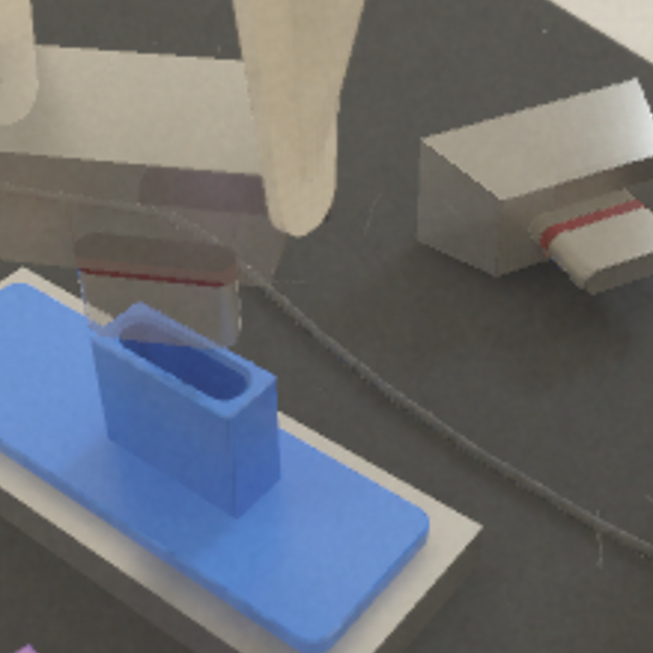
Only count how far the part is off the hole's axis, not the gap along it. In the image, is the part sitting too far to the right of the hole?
No

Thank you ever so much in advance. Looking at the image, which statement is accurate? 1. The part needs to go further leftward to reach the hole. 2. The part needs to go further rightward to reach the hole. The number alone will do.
2

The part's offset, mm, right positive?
-2.1 mm

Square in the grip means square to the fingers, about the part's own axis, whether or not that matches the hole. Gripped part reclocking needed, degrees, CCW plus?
-28°

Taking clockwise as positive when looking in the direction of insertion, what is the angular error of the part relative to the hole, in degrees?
-28°

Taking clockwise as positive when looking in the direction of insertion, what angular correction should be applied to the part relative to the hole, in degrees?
28°
